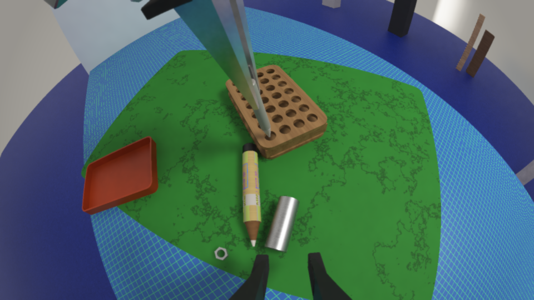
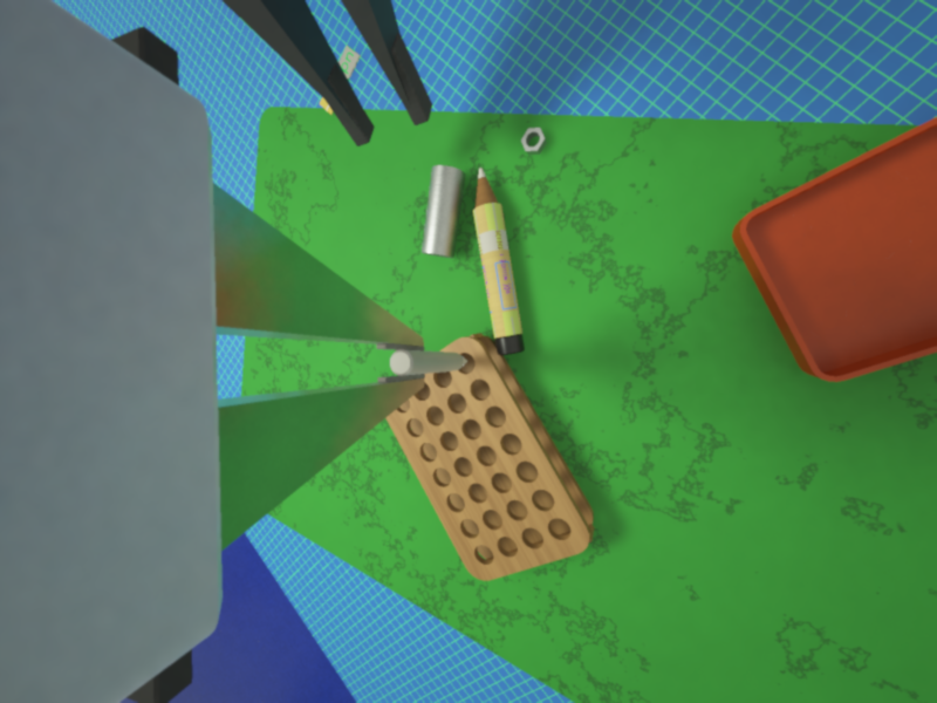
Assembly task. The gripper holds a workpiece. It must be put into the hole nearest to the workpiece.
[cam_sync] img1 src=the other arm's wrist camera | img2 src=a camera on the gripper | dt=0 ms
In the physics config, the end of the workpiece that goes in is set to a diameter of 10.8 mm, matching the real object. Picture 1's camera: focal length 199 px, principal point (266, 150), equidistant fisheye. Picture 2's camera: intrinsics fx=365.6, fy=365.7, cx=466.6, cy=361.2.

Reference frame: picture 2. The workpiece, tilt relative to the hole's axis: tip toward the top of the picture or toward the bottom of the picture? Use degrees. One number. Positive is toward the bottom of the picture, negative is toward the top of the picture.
5

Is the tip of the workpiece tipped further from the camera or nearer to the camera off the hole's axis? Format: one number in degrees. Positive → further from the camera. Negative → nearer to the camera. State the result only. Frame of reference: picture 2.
8

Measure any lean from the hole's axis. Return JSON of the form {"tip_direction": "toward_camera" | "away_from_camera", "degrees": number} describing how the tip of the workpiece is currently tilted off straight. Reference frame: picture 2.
{"tip_direction": "away_from_camera", "degrees": 8}
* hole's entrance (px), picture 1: (270, 135)
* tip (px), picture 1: (269, 136)
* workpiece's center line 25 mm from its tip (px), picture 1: (265, 125)
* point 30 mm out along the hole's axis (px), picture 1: (268, 118)
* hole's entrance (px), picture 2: (464, 363)
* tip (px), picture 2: (465, 361)
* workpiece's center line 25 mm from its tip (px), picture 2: (452, 361)
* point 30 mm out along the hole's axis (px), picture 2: (443, 370)
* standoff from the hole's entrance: 0 mm
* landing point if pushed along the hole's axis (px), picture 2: (465, 361)
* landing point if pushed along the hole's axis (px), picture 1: (269, 136)

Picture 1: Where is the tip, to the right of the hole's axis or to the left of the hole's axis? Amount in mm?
1 mm left
